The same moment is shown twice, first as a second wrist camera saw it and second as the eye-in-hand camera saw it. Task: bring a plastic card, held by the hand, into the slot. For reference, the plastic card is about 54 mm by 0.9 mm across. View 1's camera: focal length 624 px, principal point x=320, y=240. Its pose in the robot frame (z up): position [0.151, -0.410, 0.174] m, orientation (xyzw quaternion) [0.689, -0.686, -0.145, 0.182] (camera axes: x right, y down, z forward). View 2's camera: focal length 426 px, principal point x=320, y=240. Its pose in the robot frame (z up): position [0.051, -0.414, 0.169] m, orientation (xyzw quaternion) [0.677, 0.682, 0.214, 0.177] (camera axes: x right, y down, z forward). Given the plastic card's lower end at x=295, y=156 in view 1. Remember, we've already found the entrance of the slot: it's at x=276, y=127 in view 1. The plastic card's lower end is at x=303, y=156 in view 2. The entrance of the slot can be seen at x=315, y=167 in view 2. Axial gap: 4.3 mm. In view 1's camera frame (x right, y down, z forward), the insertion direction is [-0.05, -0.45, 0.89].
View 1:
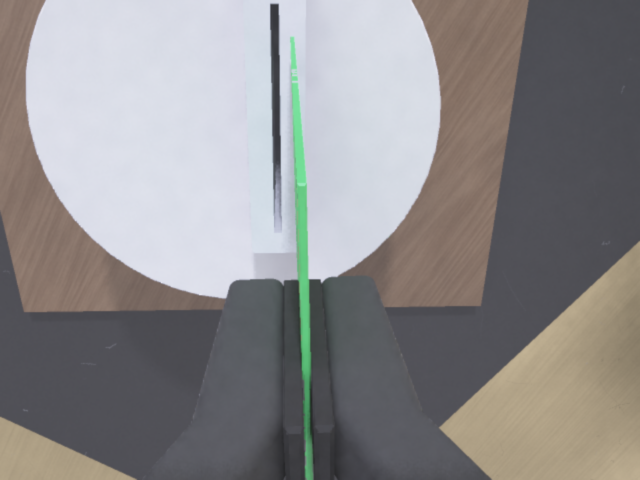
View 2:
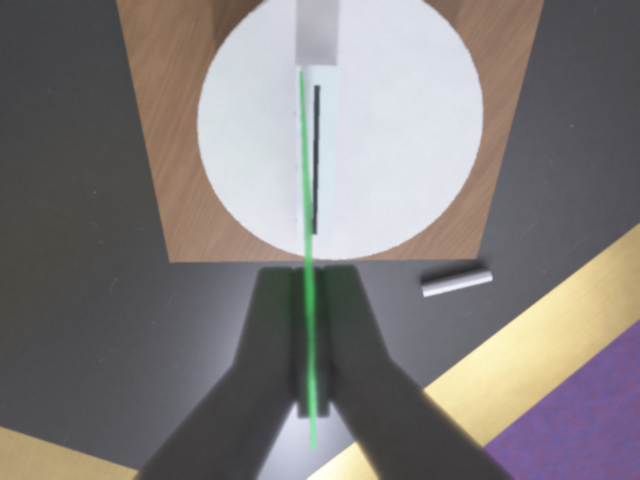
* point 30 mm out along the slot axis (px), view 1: x=274, y=172
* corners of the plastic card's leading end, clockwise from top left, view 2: x=299, y=75, x=302, y=75, x=306, y=223, x=303, y=223
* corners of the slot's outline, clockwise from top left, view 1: x=269, y=5, x=279, y=5, x=281, y=231, x=274, y=231
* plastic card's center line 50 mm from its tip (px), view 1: x=300, y=257
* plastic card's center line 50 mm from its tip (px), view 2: x=306, y=235
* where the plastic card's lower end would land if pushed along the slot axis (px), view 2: x=302, y=152
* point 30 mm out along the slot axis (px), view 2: x=319, y=207

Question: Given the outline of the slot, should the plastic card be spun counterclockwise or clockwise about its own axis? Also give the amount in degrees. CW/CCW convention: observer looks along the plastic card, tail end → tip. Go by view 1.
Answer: clockwise, 1.5 deg

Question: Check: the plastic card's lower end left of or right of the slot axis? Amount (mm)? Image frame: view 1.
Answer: right, 4.5 mm

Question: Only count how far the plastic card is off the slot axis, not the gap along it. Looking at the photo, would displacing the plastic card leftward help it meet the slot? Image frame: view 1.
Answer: Yes
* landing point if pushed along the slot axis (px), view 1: x=295, y=150

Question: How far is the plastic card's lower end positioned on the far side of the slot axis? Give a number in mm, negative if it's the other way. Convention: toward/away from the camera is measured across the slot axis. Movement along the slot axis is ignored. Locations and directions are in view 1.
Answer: 5.5

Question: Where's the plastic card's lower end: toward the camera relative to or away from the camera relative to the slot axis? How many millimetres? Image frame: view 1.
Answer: away, 5.5 mm
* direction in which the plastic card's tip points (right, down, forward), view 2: [-0.05, -0.53, 0.85]
